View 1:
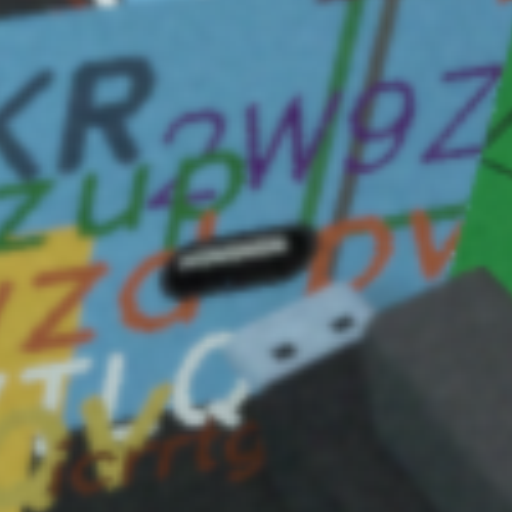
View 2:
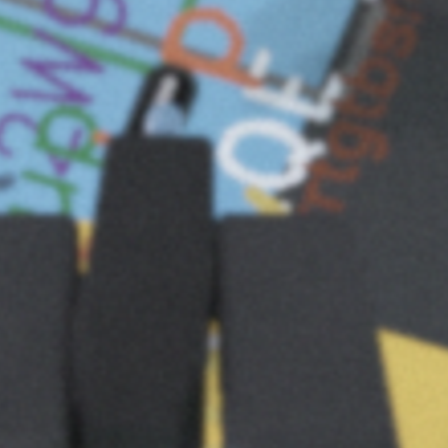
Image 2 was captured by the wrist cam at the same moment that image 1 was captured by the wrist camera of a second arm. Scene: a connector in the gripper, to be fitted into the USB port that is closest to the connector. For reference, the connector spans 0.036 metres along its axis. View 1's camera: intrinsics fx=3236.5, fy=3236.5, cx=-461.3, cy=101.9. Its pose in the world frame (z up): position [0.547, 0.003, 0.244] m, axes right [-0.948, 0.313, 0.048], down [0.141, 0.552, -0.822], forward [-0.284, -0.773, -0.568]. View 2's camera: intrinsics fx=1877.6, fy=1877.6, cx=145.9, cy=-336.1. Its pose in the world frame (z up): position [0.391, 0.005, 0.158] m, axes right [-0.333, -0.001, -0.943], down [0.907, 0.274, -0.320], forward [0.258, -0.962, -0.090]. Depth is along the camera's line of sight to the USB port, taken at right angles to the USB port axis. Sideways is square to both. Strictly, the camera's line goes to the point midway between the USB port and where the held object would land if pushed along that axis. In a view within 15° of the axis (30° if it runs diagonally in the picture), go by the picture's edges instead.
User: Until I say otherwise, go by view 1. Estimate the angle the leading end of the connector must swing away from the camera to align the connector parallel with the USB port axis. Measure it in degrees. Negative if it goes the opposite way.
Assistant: -2.9
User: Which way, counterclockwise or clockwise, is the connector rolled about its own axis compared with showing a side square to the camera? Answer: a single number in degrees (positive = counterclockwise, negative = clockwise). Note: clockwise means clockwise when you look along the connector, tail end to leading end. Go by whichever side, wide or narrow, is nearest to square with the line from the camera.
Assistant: -21.7
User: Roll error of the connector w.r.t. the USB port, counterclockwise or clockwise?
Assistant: Counterclockwise
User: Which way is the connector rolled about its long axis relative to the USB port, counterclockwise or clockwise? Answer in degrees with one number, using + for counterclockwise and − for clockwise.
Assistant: +19.4
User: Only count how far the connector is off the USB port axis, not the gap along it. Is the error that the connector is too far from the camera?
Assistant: Yes
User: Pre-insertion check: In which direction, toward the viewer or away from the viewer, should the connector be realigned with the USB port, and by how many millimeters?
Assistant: Toward the viewer, 0.7 mm
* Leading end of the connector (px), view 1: (286, 321)
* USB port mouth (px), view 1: (239, 261)
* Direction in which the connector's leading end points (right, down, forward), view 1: [-0.32, -0.50, 0.81]
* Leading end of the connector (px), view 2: (165, 154)
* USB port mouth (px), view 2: (156, 121)
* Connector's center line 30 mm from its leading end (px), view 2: (137, 419)
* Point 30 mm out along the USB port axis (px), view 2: (158, 377)
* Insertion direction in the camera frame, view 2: [0.00, -0.27, 0.96]
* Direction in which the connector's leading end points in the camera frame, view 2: [0.06, -0.25, 0.97]
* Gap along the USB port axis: 5.0 mm
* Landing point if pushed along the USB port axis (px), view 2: (165, 119)
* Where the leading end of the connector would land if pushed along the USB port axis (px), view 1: (243, 268)
